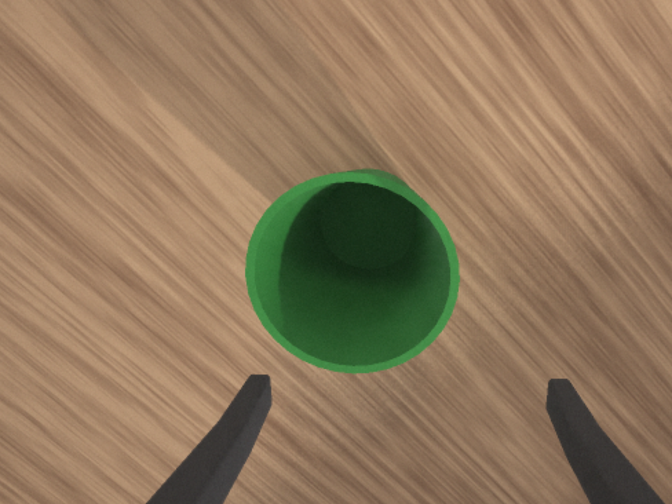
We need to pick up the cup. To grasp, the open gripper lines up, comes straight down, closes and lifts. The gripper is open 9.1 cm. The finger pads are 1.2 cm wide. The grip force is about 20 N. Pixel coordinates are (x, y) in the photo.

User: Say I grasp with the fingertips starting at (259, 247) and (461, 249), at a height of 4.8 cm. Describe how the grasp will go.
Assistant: It's held firmly, and lifts cleanly.
